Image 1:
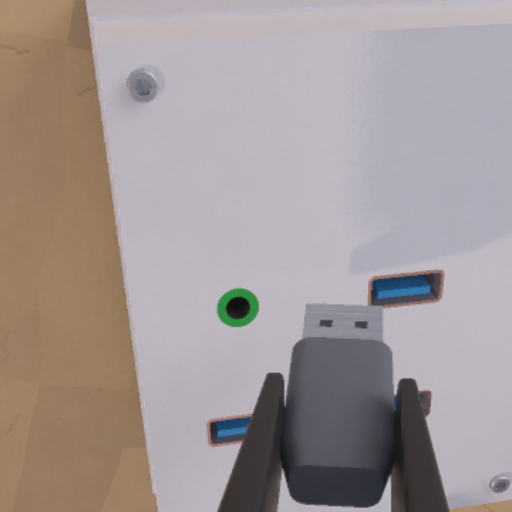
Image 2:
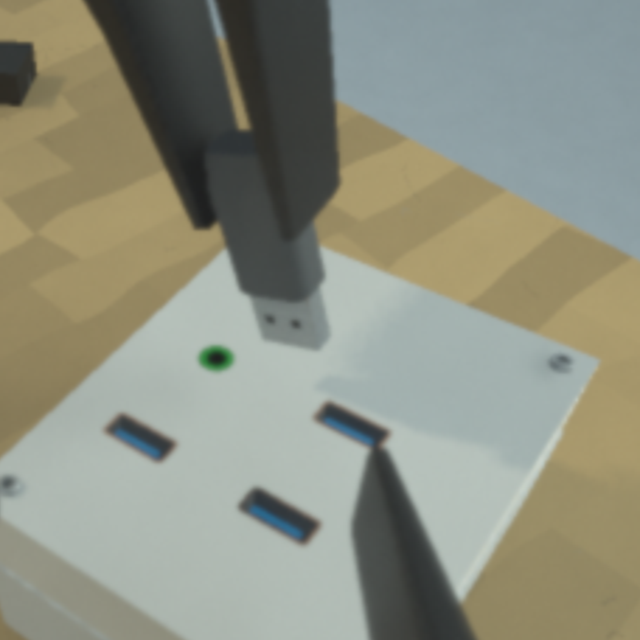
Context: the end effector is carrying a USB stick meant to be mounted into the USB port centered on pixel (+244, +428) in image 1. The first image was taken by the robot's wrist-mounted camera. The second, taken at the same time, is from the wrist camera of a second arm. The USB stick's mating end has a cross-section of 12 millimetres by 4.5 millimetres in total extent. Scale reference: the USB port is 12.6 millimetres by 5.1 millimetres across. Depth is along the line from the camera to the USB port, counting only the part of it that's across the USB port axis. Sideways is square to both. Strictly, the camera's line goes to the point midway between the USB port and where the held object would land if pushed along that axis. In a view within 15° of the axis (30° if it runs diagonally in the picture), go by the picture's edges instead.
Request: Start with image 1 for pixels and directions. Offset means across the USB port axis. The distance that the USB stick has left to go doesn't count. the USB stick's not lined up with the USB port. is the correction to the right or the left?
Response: to the left
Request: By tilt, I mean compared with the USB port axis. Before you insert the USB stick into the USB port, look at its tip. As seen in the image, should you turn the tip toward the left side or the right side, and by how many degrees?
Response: The left side, 18 degrees
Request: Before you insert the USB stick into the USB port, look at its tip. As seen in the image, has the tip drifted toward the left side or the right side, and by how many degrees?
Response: The right side, 18 degrees
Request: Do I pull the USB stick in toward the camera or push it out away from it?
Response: Push it out away from the camera, 20.5 mm.
